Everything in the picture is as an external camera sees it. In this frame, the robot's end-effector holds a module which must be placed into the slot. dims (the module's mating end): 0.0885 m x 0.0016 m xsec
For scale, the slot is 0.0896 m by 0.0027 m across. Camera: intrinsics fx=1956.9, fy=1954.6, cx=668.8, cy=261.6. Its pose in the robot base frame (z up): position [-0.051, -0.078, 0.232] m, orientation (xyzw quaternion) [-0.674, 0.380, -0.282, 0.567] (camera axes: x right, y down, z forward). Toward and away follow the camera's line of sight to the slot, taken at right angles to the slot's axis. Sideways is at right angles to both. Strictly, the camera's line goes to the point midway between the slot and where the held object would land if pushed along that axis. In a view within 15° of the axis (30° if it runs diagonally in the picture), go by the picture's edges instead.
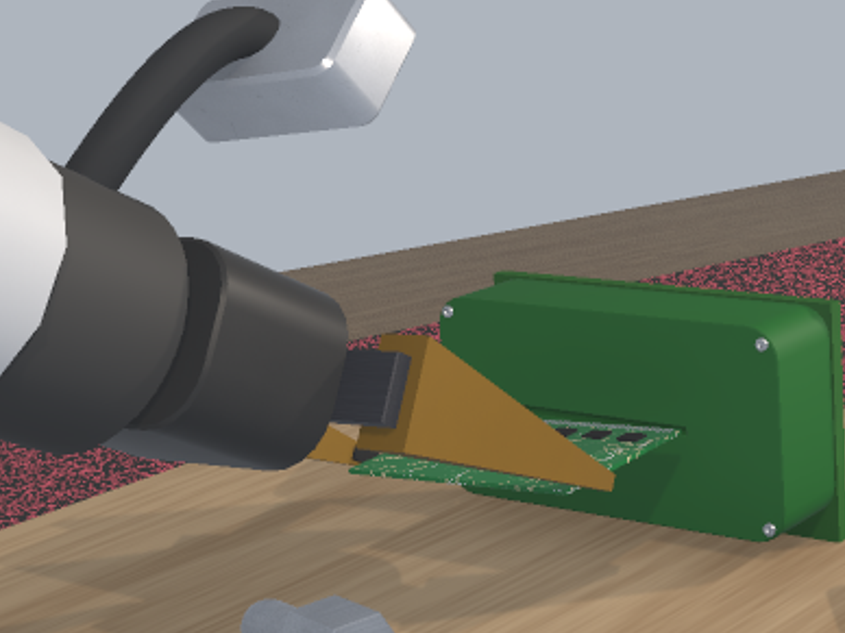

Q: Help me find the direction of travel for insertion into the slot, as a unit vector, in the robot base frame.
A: [1.00, 0.00, 0.00]
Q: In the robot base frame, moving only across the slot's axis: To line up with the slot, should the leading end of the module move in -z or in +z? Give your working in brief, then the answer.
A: Move down in the image ≈ -1.3 mm, along [0.00, -0.42, -0.91]
Move away from the camera ≈ 6.8 mm, along [0.00, 0.91, -0.42]
z: -1.3 × -0.91 + 6.8 × -0.42 = -1.7 mm
Answer: -z
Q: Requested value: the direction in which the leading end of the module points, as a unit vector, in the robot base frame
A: [1.00, 0.01, 0.02]
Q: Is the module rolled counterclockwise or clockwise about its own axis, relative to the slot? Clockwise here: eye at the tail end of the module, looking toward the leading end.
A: Counterclockwise
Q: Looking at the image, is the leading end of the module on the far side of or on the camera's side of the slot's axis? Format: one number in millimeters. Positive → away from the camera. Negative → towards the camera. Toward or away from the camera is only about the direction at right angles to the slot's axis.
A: -6.8
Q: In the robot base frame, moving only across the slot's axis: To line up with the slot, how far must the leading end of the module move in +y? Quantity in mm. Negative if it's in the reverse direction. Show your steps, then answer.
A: Move down in the image ≈ -1.3 mm, along [0.00, -0.42, -0.91]
Move away from the camera ≈ 6.8 mm, along [0.00, 0.91, -0.42]
y: -1.3 × -0.42 + 6.8 × 0.91 = 6.7 mm
Answer: +6.7
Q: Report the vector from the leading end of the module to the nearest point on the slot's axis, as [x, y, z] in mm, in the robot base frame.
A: [0.0, 6.7, -1.7]
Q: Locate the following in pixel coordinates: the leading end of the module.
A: (572, 423)
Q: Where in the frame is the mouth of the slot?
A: (578, 417)
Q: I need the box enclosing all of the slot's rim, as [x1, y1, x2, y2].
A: [480, 400, 682, 435]
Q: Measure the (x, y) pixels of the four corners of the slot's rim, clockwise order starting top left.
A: (480, 400), (682, 427), (682, 435), (481, 407)
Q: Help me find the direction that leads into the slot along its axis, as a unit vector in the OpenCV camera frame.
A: [0.55, -0.19, 0.81]
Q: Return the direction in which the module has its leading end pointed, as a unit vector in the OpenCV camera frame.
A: [0.54, -0.22, 0.81]
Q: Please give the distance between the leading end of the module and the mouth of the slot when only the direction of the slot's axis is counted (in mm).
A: 12.3 mm
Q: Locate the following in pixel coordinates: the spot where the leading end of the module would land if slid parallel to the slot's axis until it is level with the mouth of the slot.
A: (593, 414)
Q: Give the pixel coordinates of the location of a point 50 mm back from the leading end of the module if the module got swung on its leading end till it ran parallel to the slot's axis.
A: (480, 463)
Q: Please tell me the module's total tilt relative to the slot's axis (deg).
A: 2°
